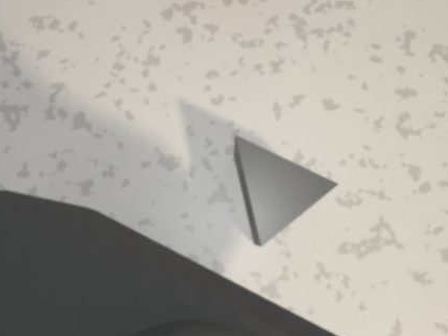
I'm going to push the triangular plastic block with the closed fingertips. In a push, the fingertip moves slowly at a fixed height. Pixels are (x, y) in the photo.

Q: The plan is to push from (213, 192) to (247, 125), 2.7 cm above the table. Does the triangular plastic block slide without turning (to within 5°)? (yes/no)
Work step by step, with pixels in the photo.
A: In the photo, it goes mostly up.
The center of mass is at (272, 193).
The push's line passes left of the center of mass.
Pushing up, left of the center of mass, turns it clockwise.
Answer: no
